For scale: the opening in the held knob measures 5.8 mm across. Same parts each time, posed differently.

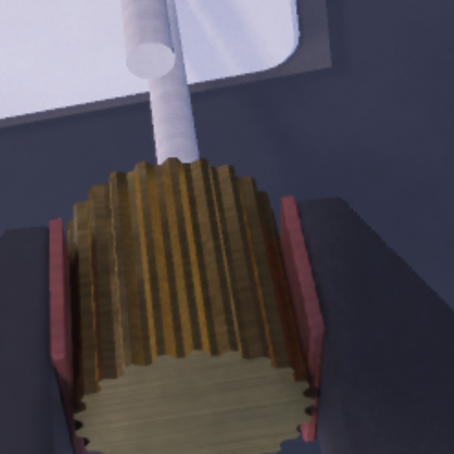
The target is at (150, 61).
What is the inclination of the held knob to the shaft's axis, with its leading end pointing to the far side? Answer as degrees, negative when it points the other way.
0
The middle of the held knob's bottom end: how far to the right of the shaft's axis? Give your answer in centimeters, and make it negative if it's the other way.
0.0
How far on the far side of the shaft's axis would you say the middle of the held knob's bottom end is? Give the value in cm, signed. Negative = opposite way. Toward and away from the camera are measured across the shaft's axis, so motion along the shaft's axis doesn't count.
0.0
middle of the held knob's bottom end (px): (170, 227)
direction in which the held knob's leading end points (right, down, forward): [-0.05, -0.68, 0.73]

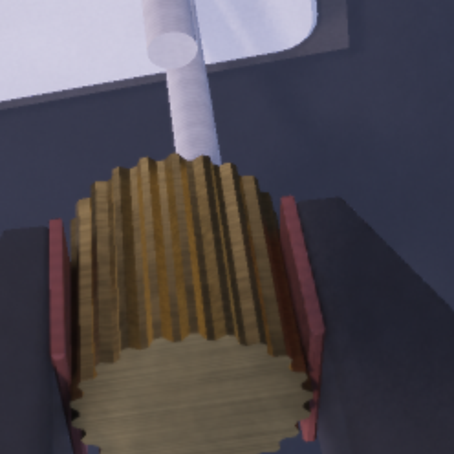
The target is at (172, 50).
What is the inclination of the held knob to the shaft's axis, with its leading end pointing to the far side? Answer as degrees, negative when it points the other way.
6
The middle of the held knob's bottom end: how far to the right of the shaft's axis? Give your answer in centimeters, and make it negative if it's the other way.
-0.2
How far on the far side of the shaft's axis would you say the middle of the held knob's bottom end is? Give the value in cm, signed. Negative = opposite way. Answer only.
0.3
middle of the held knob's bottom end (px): (173, 228)
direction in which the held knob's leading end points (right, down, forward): [-0.03, -0.63, 0.78]

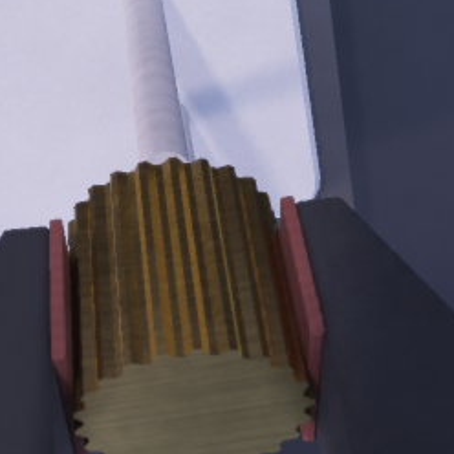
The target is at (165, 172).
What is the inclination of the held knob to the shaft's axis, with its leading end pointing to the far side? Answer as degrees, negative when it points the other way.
-11
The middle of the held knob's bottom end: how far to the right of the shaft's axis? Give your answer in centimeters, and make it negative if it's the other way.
0.0
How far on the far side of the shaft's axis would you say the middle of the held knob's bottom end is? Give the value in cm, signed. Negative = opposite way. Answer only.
-0.3
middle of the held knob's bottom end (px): (171, 227)
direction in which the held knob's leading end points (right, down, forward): [-0.05, -0.68, 0.74]

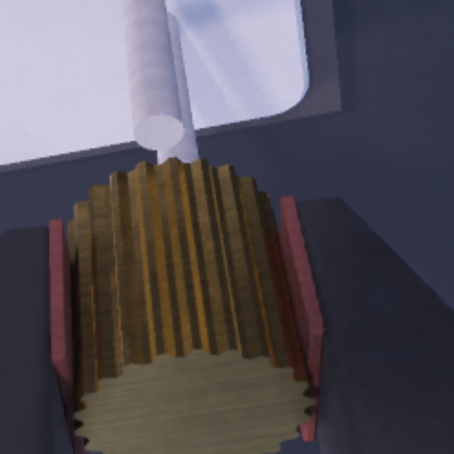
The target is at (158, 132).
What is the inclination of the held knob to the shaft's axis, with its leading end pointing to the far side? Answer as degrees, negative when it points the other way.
0
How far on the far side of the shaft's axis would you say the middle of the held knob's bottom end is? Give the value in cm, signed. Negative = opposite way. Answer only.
-0.3
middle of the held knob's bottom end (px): (171, 227)
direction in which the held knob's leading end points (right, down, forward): [-0.05, -0.68, 0.74]

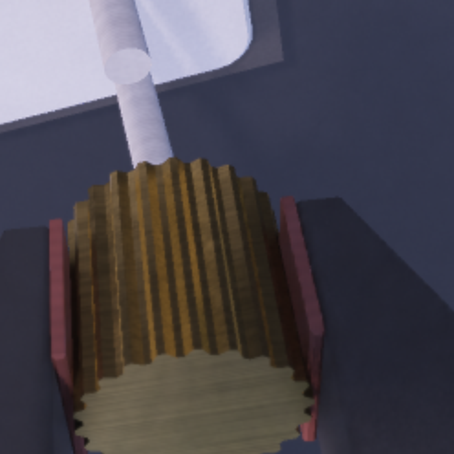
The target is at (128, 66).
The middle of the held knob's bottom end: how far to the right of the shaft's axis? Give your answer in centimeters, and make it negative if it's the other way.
0.0
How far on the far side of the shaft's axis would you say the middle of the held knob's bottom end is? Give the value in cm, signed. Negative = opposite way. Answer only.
-0.1
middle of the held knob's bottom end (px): (171, 227)
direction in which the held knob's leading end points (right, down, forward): [-0.05, -0.68, 0.74]

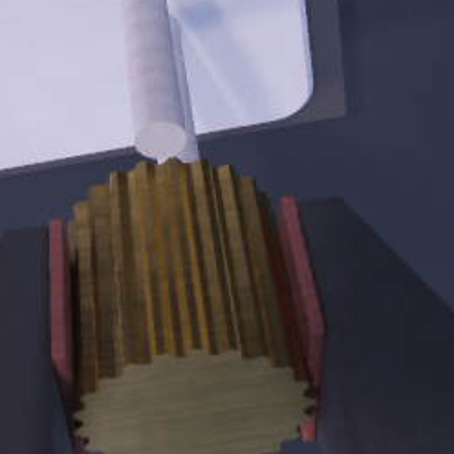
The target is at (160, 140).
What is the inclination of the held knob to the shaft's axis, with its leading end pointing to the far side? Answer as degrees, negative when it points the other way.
0
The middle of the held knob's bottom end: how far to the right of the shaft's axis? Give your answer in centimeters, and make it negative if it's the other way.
0.0
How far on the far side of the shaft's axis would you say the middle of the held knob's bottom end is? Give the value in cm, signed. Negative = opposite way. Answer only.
0.0
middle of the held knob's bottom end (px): (171, 227)
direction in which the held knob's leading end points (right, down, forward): [-0.05, -0.68, 0.74]

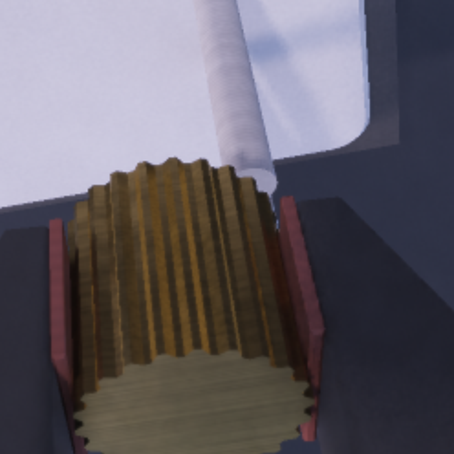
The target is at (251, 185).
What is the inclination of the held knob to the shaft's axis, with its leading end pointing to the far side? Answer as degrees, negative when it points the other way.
0
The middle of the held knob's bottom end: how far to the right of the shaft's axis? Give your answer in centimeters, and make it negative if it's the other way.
-0.9
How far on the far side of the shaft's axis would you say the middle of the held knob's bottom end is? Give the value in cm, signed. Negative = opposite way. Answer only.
-0.7
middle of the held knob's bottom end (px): (171, 227)
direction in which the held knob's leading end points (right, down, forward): [-0.05, -0.68, 0.74]

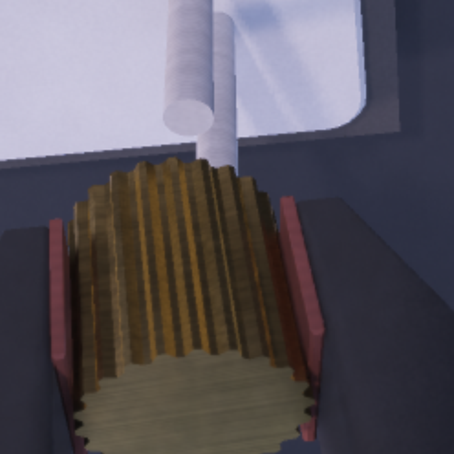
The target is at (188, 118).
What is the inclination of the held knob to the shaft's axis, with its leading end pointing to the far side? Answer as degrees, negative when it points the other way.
-2
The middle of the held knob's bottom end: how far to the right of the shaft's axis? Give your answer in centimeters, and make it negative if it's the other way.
-0.1
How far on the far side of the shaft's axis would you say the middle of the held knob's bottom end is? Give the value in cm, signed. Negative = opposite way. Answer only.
-0.1
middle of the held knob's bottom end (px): (171, 227)
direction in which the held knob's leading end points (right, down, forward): [-0.05, -0.68, 0.74]
